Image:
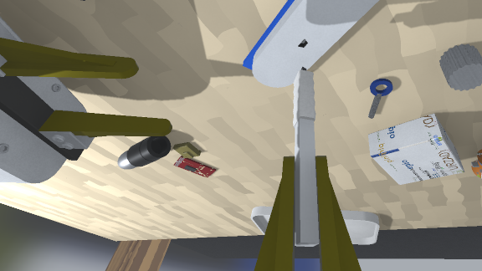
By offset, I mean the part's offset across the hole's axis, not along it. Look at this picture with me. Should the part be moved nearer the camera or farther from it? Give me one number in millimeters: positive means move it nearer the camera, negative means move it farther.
+1 mm
